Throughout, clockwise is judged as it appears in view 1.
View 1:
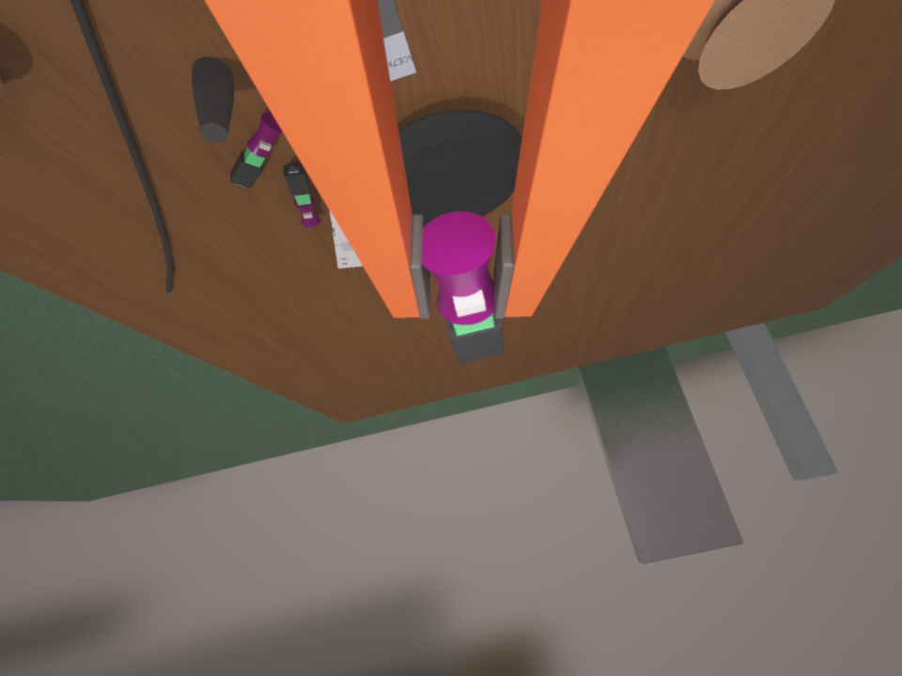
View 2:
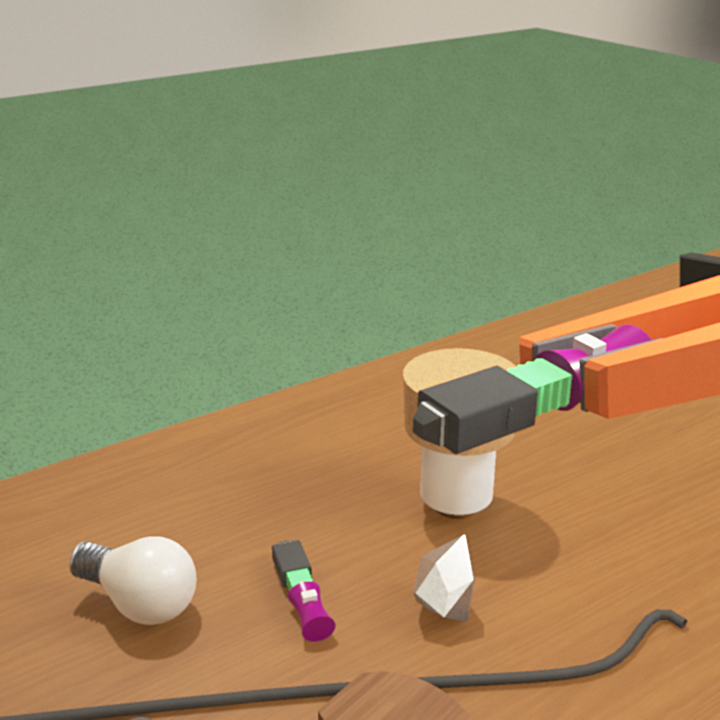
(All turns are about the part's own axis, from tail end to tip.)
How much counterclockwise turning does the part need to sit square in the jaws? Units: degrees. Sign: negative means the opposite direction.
-12

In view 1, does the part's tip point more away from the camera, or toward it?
away
